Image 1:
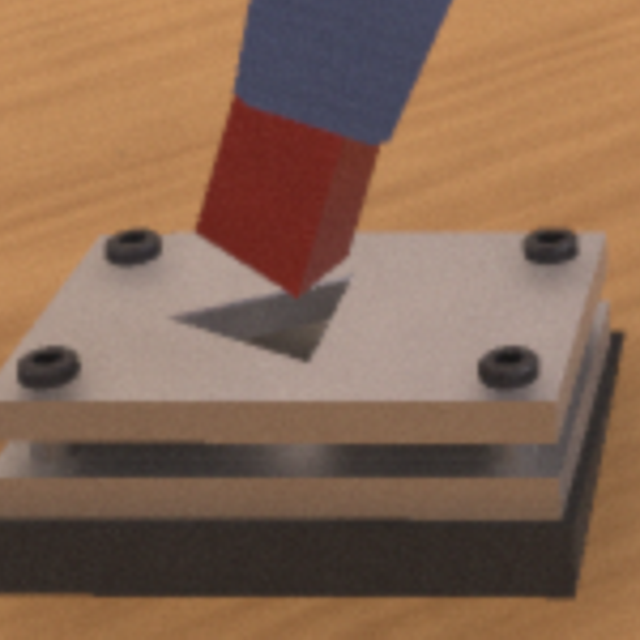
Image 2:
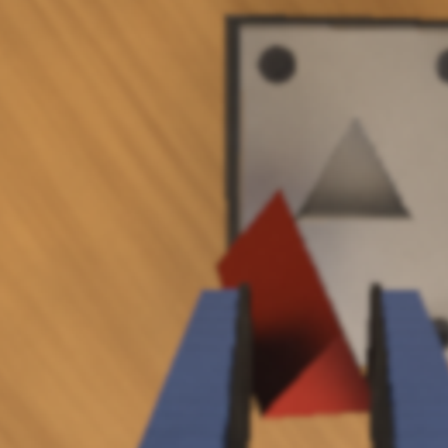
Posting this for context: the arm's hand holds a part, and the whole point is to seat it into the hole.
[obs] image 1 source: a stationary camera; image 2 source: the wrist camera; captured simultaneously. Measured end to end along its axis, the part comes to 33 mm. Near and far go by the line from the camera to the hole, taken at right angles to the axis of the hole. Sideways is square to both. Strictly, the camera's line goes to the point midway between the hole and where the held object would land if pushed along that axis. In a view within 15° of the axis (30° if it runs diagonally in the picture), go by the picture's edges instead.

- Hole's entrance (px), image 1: [276, 317]
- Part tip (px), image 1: [280, 262]
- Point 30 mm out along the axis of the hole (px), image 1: [257, 50]
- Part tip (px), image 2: [270, 239]
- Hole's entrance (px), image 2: [354, 185]
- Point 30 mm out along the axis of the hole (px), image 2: [390, 239]
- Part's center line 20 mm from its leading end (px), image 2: [302, 323]
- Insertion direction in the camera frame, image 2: [-0.11, -0.37, 0.92]
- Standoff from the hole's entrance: 13.2 mm
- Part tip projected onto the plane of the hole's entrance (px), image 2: [264, 216]
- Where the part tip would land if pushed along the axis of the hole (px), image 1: [288, 384]

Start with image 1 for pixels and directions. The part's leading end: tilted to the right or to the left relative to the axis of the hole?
Left

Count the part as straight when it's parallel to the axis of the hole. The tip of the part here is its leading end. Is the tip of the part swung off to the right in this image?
No.

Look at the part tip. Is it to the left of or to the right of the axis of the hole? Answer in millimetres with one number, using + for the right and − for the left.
0.8

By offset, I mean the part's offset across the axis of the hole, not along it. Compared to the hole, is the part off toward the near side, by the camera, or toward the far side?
Toward the near side, 15.7 mm.

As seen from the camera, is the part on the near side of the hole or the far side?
near

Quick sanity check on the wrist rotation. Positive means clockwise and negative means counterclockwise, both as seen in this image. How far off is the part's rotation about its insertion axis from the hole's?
6°

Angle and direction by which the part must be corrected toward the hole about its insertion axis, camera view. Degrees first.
6° counterclockwise

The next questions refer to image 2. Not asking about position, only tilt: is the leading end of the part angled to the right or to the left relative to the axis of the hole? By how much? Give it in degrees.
1° left
